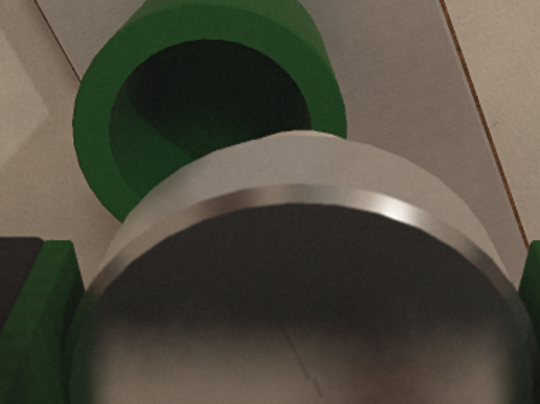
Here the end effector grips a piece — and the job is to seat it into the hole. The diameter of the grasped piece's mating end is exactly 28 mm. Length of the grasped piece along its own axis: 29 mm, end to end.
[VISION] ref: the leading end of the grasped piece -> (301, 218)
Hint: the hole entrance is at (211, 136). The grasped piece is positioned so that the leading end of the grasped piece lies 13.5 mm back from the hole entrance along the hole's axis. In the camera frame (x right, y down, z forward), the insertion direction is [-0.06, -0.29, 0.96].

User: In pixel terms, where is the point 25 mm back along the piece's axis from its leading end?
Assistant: (301, 371)
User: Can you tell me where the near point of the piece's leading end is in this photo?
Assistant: (307, 130)
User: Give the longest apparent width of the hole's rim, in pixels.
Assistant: 203 px
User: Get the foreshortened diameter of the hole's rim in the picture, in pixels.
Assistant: 185 px
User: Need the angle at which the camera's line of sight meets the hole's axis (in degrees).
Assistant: 23.8°
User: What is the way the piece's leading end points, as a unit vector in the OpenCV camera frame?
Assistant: [0.00, -0.29, 0.96]
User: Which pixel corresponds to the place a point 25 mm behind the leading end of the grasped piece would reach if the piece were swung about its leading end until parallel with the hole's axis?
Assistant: (318, 370)
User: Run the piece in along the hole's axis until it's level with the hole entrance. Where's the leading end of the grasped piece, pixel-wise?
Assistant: (296, 170)
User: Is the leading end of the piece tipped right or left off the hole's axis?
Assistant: right
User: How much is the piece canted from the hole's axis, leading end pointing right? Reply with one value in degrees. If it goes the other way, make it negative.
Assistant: 3.4
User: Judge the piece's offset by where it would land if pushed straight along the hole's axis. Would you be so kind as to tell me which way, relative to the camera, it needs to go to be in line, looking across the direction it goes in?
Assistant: Toward the camera
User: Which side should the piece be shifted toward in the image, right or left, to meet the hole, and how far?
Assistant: Left, 12 mm
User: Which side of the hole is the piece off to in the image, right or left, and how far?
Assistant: Right, 12 mm
